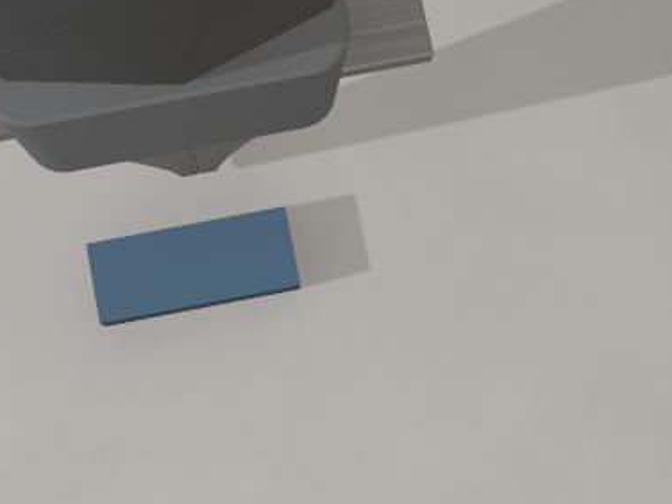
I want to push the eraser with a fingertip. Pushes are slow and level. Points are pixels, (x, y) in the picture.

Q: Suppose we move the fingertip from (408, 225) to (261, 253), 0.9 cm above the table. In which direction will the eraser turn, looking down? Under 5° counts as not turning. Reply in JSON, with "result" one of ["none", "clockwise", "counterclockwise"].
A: {"result": "none"}
